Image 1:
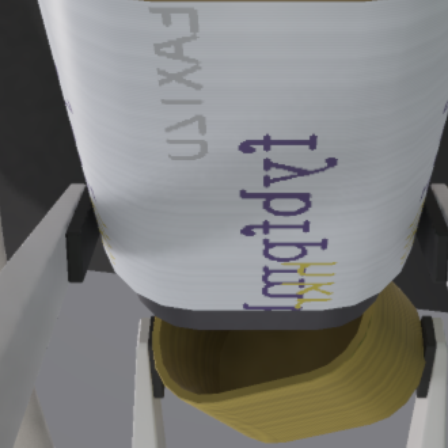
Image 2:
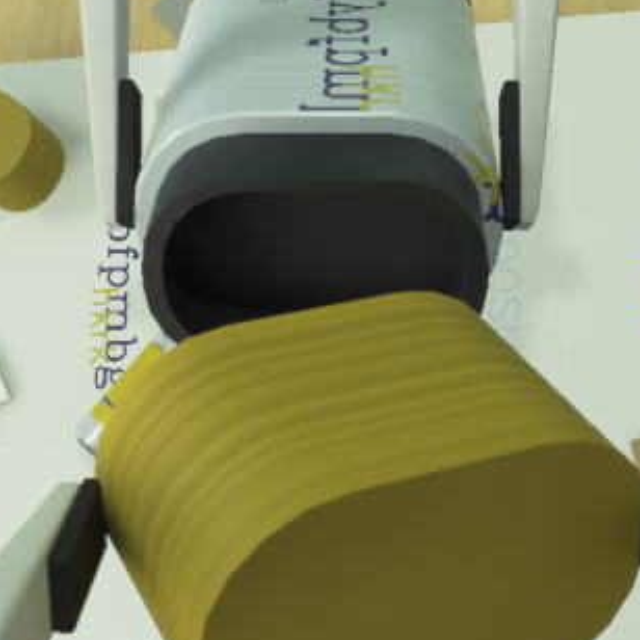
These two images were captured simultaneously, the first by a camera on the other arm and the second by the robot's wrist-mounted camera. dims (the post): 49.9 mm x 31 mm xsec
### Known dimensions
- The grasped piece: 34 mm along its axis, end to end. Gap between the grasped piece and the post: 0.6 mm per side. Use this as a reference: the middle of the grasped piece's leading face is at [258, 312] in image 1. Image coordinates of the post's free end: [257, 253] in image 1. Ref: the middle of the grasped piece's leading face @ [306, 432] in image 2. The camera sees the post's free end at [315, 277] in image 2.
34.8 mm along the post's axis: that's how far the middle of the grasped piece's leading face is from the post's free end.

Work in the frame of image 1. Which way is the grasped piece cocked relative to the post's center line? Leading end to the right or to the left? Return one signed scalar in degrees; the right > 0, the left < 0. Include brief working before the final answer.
Leading end at [258, 312]
30 mm back along its center line: [312, 354]
If it were straight, that would be at [258, 362]
The difference has a component of 53.8 px to the right
At about 4.05 px/mm, that's 53.8 / 4.05 = 13.3 mm
Its back end leans asin(13.3 / 30) = 26° that way, so its leading end points to the left
Answer: -26
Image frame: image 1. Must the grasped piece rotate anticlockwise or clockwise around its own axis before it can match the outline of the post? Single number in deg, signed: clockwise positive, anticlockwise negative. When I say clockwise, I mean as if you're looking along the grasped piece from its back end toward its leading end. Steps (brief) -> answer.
Across its leading end, its midline runs from [152, 340] to [372, 283]
Matched to the post, that would run from [152, 333] to [373, 290]
So it's rolled about 3° clockwise
Answer: -3
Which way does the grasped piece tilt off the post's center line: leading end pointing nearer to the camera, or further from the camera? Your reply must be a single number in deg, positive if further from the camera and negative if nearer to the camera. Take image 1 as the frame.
-2
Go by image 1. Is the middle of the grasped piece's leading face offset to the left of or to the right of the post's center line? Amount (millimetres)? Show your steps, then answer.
Leading end at [258, 312], post at [257, 253]
Gap along the axis ≈ 34.8 mm
Pushed straight on, it lands at [258, 240]
Its miss has a component of 0.1 px to the right
Scale that way ≈ 5.12 px/mm
Offset = 0.1 / 5.12 = 0.0 mm
Answer: 0.0 mm
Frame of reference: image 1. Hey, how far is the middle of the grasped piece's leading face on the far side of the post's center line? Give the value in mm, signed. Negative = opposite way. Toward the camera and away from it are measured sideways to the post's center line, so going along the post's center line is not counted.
+3.0
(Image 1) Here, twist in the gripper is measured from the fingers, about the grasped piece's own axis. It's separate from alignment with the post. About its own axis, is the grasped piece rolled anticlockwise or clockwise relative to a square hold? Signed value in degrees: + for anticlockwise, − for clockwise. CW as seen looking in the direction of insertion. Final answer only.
-4
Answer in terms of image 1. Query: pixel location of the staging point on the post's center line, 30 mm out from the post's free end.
[257, 316]
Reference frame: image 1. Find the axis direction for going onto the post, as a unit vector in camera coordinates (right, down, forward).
[0.00, -0.59, -0.80]
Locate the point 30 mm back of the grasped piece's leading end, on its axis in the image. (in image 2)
[418, 578]
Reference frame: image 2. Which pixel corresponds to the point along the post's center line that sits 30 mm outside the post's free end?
[307, 392]
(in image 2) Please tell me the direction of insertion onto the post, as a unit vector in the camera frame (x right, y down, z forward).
[0.01, -0.52, 0.86]
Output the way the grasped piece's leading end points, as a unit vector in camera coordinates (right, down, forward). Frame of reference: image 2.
[-0.44, -0.49, 0.76]
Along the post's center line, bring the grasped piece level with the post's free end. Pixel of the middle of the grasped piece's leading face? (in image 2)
[315, 295]
